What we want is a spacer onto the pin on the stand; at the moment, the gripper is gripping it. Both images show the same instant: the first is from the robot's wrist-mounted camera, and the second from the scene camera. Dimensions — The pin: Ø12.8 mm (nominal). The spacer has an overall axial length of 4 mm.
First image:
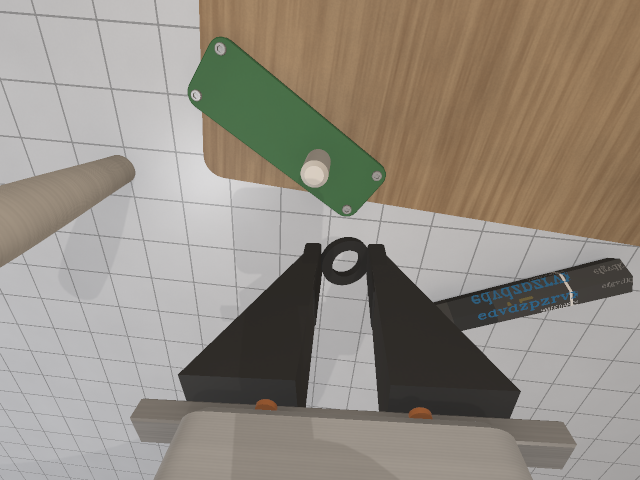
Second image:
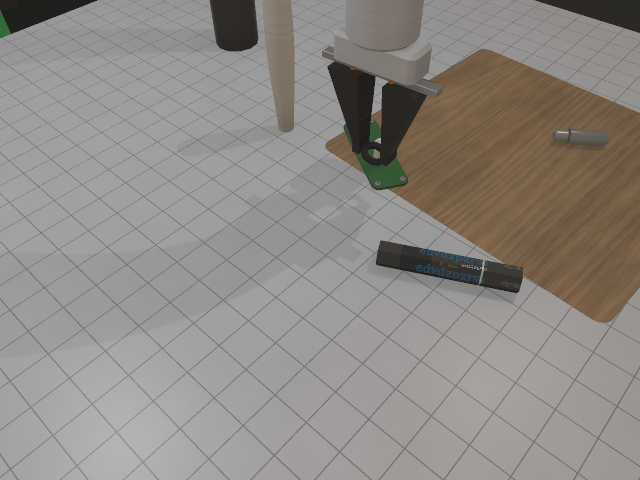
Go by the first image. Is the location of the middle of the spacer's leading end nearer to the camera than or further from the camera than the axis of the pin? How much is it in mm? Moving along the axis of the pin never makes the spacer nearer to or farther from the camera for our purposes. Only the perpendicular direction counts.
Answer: Further, 34.0 mm
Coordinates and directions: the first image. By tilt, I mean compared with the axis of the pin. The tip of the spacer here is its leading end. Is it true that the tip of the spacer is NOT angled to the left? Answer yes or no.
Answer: no
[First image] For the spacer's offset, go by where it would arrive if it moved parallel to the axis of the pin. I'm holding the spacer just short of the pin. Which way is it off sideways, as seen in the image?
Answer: Right.
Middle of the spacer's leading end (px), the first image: (344, 259)
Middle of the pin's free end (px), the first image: (314, 175)
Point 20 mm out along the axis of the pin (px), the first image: (309, 190)
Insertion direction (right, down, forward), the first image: [0.07, -0.47, 0.88]
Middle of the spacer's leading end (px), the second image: (373, 155)
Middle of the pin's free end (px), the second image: (381, 140)
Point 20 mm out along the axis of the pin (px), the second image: (382, 122)
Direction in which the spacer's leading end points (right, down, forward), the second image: [-0.24, 0.50, 0.83]
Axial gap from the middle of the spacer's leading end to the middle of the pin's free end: 12.9 mm
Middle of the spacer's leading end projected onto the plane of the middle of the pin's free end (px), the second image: (373, 166)
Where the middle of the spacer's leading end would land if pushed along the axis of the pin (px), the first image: (344, 245)
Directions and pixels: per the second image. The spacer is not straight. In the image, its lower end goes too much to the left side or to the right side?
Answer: left
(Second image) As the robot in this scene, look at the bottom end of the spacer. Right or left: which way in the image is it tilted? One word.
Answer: left
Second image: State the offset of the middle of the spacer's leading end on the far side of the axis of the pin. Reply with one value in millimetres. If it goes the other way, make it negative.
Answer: -38.1
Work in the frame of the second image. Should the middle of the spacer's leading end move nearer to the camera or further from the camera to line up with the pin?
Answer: Further
